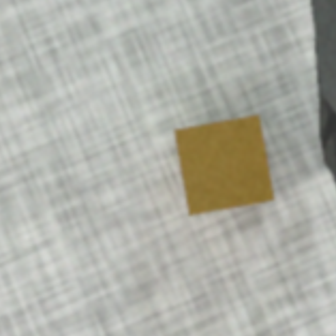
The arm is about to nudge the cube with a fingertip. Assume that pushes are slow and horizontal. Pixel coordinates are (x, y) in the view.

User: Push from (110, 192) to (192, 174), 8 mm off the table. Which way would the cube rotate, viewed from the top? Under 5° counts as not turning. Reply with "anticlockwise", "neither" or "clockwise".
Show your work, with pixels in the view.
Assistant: In the view, it goes mostly right.
The center of mass is at (222, 167).
The push's line passes through the center of mass.
Pushing right, through the center of mass, slides it with almost no turn.
Answer: neither
